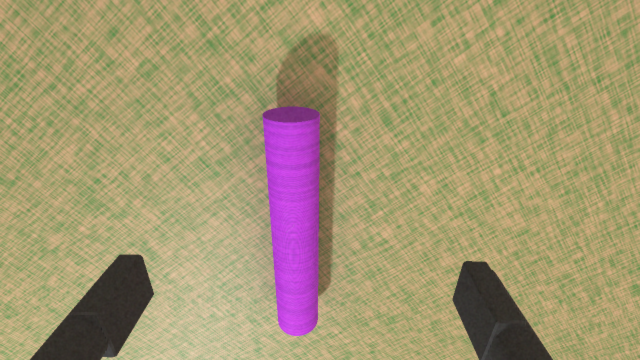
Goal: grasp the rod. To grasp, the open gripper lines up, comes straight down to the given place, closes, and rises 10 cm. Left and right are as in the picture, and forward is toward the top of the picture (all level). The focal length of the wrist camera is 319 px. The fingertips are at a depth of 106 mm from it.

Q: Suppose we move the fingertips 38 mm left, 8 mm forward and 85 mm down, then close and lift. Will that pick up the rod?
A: Yes

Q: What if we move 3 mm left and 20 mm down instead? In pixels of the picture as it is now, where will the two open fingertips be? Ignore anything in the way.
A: [166, 237] and [429, 242]
